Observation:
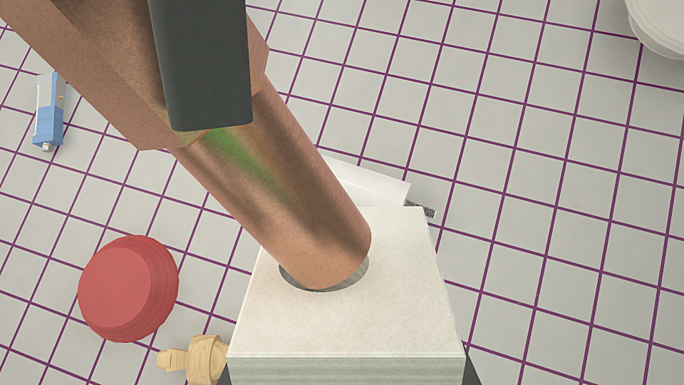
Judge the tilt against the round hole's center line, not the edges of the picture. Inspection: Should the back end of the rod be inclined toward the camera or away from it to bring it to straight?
The back end should be inclined 12.0° away from the camera.
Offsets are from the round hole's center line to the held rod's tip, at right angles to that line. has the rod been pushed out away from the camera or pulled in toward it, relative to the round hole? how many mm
pulled in toward the camera, 2.2 mm
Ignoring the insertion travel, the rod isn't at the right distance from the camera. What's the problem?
It's too close to the camera.
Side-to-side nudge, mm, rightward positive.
-1.5 mm
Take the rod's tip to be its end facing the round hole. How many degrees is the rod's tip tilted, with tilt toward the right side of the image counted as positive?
26.8°
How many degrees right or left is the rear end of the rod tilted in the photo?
26.8° left.
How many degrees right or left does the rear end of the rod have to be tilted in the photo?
26.8° right.
